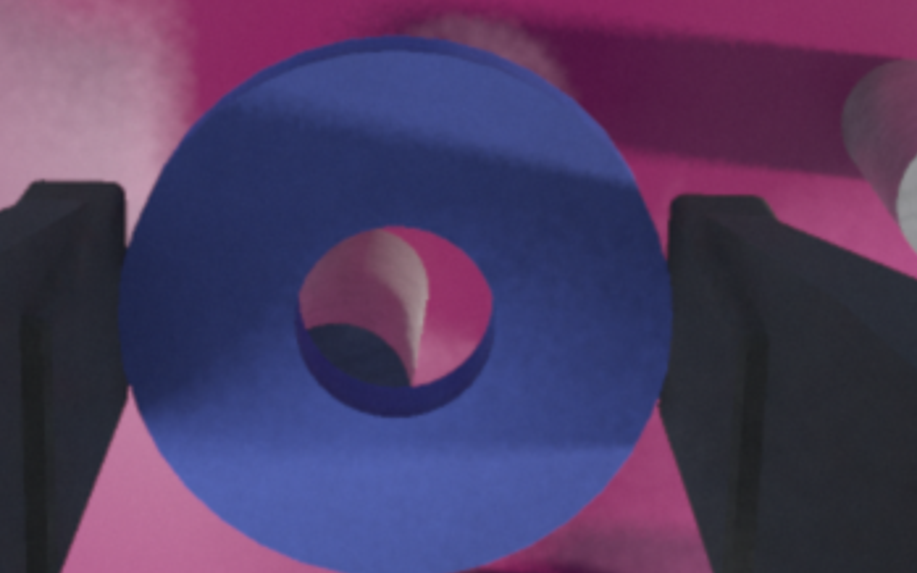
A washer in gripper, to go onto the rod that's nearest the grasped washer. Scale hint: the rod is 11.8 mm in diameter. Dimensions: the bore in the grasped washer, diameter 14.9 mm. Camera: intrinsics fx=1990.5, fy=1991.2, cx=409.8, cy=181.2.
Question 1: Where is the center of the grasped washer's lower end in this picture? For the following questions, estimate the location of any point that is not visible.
[395, 296]
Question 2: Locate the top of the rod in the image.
[338, 391]
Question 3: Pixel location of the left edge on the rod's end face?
[268, 375]
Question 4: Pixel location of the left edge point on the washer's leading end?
[135, 240]
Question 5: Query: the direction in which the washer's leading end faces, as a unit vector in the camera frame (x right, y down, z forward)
[0.00, -0.25, 0.97]
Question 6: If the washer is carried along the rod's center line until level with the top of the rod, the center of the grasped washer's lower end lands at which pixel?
[399, 277]
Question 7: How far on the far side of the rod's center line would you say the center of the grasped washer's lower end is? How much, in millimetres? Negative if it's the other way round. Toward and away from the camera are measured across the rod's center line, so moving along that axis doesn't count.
-10.6
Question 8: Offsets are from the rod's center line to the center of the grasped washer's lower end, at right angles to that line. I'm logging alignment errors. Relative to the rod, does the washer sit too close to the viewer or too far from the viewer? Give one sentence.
It sits too close to the viewer.
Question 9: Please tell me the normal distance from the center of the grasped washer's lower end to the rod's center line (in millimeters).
11.0 mm
